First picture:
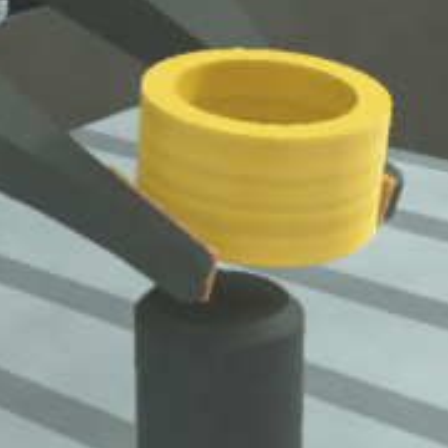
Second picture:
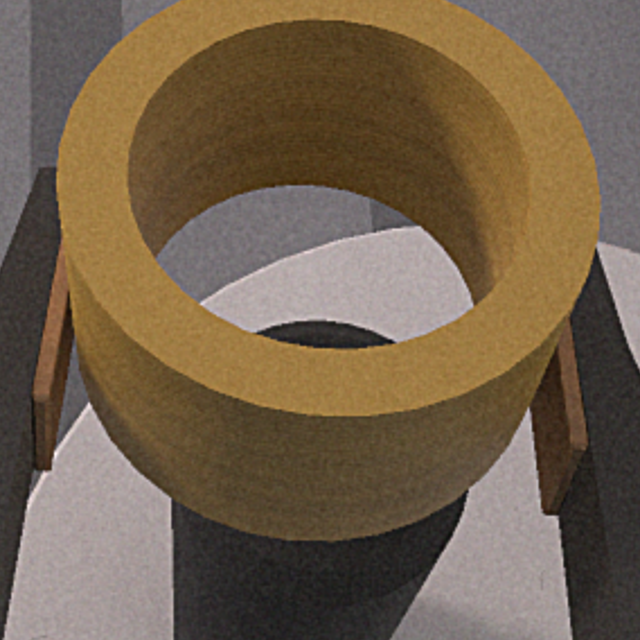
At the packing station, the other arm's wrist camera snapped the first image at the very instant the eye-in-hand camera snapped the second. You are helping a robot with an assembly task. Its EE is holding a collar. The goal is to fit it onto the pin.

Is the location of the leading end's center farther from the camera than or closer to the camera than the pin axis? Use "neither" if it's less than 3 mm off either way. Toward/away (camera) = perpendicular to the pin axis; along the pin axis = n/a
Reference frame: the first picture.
neither
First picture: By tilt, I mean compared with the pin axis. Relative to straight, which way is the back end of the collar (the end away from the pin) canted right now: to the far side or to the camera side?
Camera side
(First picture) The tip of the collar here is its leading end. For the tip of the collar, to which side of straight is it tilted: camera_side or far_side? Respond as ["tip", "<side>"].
["tip", "far_side"]
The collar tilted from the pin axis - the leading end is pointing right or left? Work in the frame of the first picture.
left
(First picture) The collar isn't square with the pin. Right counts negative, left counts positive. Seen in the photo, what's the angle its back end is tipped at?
-4.6°
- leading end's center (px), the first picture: (253, 213)
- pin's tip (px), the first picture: (218, 296)
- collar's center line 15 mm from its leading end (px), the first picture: (263, 102)
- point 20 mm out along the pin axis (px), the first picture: (217, 151)
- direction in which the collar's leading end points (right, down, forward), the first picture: [-0.01, 0.92, 0.38]
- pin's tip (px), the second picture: (323, 448)
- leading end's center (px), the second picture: (307, 325)
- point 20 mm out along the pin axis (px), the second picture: (354, 333)
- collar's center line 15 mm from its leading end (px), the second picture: (327, 189)
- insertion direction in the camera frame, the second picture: [-0.06, 0.43, 0.90]
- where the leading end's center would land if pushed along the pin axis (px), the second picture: (294, 394)
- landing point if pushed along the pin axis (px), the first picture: (252, 300)
